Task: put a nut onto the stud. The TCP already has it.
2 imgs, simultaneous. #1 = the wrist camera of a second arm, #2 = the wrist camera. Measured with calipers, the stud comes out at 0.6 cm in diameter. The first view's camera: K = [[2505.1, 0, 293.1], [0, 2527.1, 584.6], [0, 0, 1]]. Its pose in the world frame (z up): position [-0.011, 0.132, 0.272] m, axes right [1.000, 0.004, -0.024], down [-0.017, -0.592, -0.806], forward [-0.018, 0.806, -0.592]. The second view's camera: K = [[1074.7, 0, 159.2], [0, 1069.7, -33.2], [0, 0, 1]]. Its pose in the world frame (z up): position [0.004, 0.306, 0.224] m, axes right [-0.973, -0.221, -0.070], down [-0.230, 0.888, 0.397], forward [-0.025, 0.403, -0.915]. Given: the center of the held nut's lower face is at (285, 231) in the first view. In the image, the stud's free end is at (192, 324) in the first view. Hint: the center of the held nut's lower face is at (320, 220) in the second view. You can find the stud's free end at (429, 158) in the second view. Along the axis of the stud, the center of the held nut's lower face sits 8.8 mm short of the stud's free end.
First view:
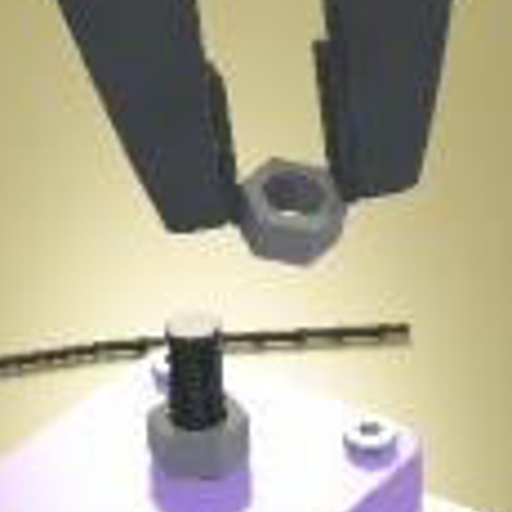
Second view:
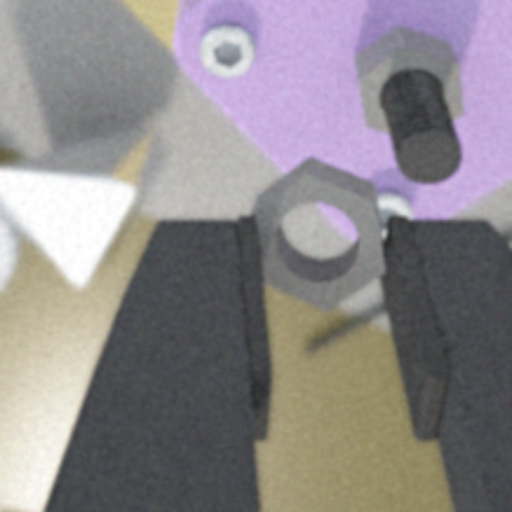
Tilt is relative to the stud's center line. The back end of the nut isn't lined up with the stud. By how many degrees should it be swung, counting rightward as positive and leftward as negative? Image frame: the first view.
-11°
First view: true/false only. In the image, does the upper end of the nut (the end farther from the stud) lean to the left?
false
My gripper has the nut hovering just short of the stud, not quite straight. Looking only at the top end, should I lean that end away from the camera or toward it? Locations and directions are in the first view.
Away from the camera.
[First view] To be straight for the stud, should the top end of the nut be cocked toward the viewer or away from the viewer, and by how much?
Away from the viewer, 15°
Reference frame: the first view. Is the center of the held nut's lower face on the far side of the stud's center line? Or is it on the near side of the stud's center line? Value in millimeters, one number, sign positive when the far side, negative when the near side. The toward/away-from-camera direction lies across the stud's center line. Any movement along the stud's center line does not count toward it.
2.4
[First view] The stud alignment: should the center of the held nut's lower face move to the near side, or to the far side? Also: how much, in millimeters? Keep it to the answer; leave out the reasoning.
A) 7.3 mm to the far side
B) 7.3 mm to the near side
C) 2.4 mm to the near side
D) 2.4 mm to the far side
C
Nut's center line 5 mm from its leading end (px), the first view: (293, 195)
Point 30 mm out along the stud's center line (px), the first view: (177, 48)
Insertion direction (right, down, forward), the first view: [0.02, 0.81, 0.59]
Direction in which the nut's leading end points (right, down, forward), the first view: [-0.17, 0.62, 0.77]
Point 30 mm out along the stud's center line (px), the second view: (506, 427)
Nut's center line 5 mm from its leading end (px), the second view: (317, 242)
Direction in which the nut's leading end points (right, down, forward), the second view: [0.20, -0.11, 0.97]
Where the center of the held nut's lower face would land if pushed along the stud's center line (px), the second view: (314, 160)
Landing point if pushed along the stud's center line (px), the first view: (287, 308)
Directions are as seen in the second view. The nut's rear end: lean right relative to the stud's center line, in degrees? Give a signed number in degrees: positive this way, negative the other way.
-4
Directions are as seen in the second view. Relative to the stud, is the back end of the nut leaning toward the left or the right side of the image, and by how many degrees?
Toward the left side, 4 degrees
